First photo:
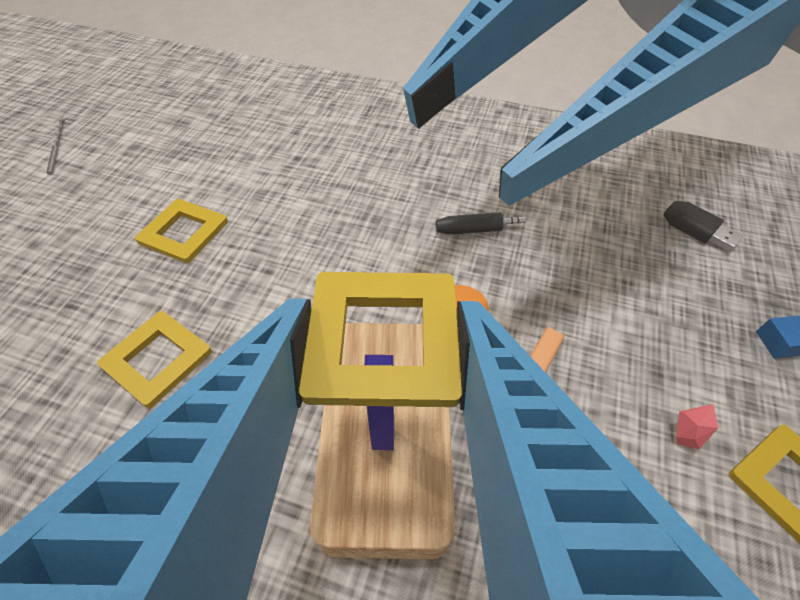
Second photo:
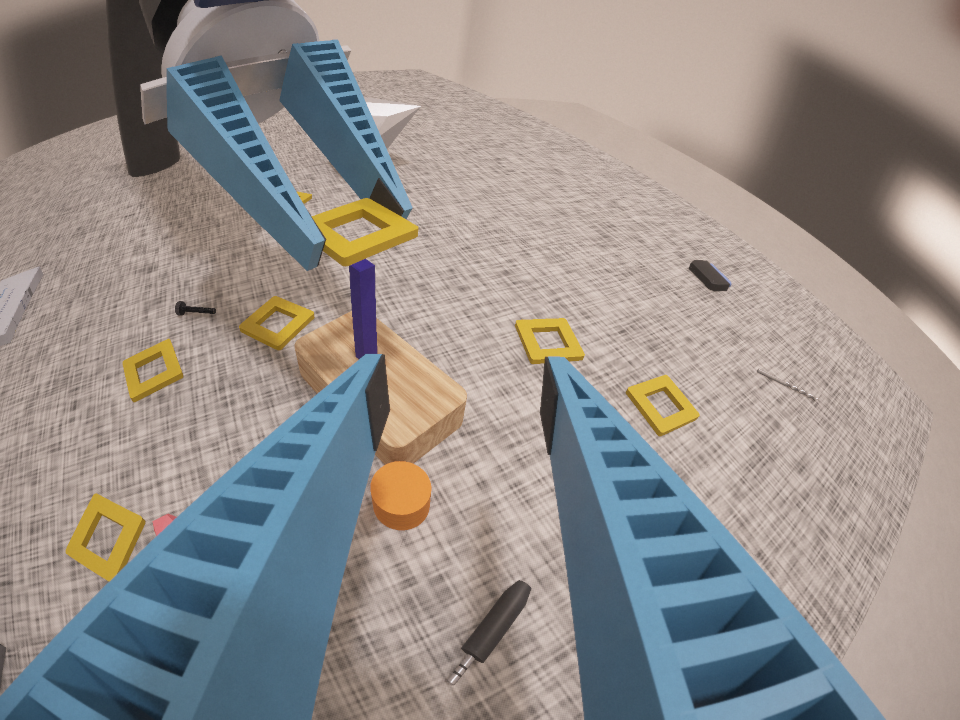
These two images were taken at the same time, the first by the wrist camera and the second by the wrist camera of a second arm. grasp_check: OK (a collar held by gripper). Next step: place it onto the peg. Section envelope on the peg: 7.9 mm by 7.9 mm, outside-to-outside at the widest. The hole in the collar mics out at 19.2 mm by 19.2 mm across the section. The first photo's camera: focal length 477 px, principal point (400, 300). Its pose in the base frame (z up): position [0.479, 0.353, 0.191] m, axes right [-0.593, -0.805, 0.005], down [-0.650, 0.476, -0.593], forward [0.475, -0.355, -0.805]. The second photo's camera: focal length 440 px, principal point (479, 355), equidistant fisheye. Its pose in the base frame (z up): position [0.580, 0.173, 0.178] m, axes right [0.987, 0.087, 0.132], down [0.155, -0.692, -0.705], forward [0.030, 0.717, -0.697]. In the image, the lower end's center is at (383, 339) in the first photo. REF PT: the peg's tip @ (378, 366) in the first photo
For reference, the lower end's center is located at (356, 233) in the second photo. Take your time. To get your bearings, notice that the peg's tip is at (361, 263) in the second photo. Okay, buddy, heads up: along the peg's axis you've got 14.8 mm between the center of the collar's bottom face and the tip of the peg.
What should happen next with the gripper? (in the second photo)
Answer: It's lined up and straight, so guide it straight on.
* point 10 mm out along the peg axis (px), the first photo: (377, 347)
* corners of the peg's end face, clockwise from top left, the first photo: (366, 355), (391, 355), (390, 377), (365, 377)
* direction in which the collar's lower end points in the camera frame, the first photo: [0.00, 0.60, 0.80]
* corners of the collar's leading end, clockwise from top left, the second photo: (296, 231), (367, 205), (419, 236), (344, 268)
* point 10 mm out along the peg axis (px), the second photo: (361, 242)
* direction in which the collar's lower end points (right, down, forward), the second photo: [-0.13, 0.70, 0.70]
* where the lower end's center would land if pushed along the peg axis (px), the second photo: (357, 264)
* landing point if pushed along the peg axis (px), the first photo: (384, 367)
